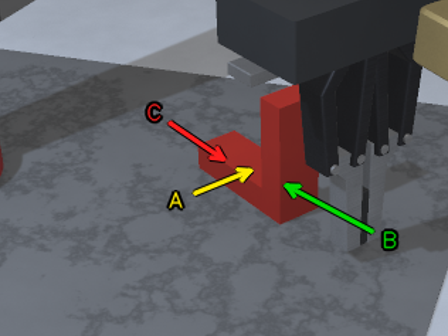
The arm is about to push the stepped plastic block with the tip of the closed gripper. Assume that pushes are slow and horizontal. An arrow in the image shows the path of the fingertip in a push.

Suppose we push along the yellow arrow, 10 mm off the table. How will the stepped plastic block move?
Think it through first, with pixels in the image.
The push goes from (195, 193) to (250, 170).
In the image, it goes mostly right.
The center of mass is at (270, 161). Projected to the push's height, it's at (270, 181).
The push's line passes above the center of mass.
Pushing right, above the center of mass, turns it clockwise.
Answer: It slides, and turns clockwise by about 35° (seen from above).
